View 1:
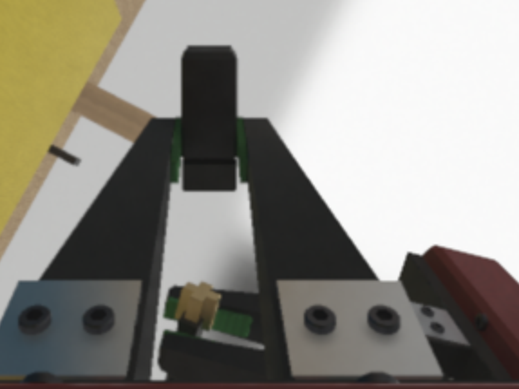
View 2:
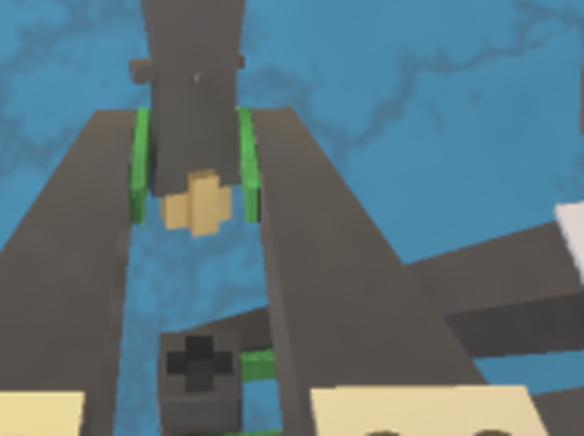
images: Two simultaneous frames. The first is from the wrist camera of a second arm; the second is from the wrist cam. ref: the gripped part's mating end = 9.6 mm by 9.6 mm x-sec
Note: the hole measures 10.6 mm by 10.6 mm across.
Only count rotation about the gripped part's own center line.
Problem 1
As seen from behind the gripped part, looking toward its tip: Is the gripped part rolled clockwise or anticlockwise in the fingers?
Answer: anticlockwise
